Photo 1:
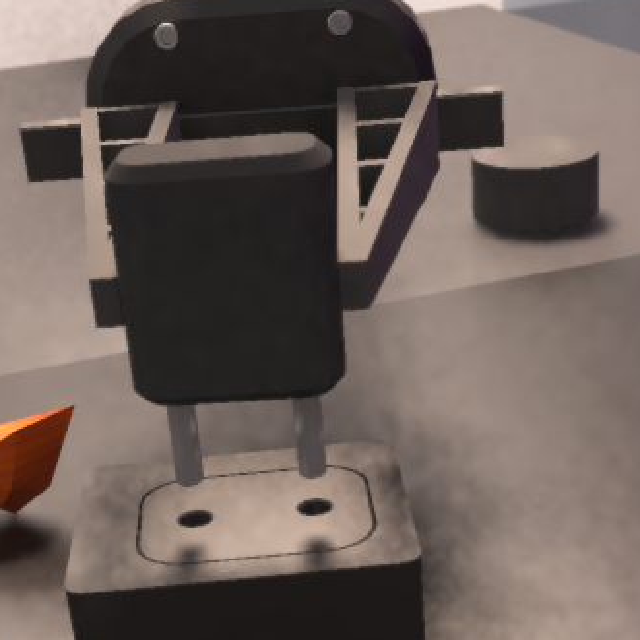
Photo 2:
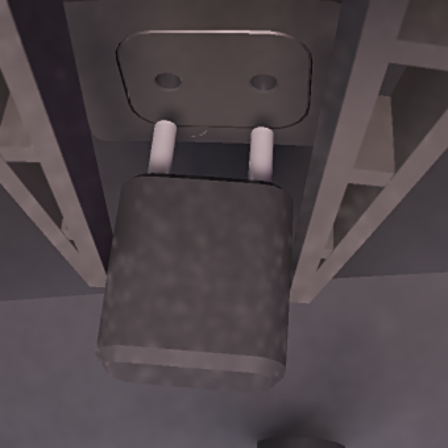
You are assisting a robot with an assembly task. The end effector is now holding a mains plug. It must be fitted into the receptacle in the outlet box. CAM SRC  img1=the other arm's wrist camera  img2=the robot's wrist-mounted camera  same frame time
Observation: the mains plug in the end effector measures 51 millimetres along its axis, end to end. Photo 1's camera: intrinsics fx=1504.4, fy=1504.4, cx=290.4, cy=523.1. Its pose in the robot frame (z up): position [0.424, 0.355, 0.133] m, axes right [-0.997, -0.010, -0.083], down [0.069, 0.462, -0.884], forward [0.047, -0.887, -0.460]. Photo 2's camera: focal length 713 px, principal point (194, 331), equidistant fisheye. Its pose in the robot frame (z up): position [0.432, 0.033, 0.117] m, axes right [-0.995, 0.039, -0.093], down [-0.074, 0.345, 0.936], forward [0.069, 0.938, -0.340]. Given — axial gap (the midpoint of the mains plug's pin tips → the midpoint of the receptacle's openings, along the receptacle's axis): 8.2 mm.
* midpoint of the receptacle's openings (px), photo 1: (255, 512)
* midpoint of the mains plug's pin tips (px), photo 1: (251, 477)
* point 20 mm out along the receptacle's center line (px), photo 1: (242, 396)
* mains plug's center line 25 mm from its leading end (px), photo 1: (235, 324)
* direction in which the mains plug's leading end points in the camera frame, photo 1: [0.08, 0.88, 0.46]
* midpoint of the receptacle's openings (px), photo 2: (215, 82)
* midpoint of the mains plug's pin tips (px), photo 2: (214, 128)
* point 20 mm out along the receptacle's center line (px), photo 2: (207, 165)
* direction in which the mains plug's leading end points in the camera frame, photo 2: [0.09, -0.94, 0.34]
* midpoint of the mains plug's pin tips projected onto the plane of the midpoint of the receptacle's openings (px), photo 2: (217, 96)
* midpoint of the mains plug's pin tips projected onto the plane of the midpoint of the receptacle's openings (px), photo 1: (256, 525)
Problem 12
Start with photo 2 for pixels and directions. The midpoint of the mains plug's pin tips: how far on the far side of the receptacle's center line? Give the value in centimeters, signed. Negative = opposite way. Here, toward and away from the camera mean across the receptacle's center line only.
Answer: 0.4
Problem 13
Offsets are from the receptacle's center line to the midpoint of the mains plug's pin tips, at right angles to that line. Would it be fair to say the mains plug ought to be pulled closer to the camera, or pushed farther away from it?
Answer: pulled
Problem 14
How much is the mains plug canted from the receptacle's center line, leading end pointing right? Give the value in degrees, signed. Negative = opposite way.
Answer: 0
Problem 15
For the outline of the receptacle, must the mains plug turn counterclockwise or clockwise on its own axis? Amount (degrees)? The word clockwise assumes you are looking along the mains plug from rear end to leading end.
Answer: 4° counterclockwise
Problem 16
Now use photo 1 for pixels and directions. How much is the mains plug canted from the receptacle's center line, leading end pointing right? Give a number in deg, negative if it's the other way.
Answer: 0
